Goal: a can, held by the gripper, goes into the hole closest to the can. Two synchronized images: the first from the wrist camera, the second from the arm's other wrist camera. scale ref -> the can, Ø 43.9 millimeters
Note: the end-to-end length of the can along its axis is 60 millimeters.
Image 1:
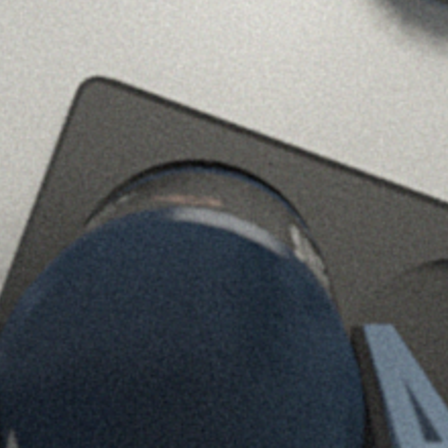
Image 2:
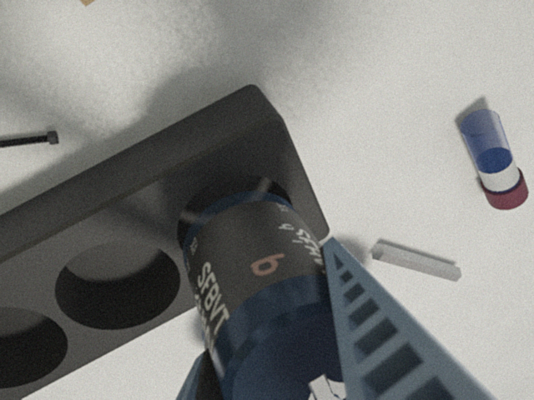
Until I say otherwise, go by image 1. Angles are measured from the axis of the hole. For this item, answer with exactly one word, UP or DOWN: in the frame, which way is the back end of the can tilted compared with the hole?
DOWN

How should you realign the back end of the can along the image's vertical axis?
Tilt it up

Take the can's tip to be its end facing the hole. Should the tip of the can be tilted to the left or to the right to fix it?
The tip should be tilted to the left.
